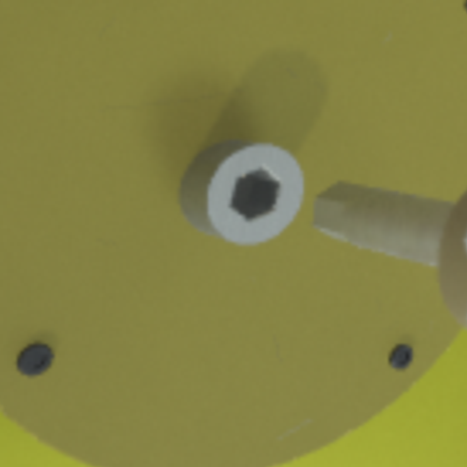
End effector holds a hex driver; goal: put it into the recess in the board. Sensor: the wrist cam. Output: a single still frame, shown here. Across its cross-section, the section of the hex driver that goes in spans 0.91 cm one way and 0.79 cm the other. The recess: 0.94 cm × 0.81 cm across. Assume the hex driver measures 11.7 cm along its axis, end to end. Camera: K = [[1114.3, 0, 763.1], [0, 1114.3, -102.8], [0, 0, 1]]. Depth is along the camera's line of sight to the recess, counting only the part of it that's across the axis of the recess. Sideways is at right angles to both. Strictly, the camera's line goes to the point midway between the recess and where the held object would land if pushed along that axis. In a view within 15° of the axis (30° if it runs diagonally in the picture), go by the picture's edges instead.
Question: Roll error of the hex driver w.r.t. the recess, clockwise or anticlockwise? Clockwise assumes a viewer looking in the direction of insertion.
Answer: anticlockwise
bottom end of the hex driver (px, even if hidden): (334, 209)
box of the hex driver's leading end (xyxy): [314, 185, 354, 232]
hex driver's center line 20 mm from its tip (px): (401, 224)
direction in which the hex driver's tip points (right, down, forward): [-0.76, 0.07, 0.65]
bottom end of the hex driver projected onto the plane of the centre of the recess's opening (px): (254, 190)
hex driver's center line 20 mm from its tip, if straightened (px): (401, 224)
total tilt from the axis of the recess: 0°
